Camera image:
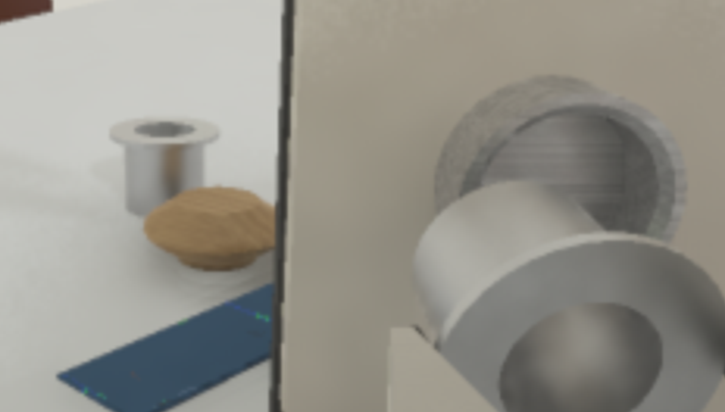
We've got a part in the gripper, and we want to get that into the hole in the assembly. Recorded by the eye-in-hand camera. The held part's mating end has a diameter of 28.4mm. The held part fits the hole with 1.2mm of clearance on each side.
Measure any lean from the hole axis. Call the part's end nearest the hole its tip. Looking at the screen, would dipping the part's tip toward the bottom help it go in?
Yes

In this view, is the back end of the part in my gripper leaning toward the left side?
No

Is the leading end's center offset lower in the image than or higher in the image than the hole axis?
lower

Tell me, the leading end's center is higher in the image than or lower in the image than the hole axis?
lower

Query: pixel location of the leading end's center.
(502, 264)

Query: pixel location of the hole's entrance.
(571, 205)

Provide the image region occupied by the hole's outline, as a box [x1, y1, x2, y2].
[479, 116, 664, 289]

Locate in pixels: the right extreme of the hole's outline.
(662, 205)

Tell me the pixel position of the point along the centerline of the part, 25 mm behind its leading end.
(570, 358)

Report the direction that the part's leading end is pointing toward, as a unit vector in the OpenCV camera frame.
[-0.05, -0.46, 0.89]

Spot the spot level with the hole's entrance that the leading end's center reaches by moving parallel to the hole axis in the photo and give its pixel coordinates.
(476, 234)

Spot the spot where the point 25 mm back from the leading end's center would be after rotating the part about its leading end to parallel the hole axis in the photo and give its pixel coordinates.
(567, 338)

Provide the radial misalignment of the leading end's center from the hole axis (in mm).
16.1 mm

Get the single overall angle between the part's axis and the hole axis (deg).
7 degrees
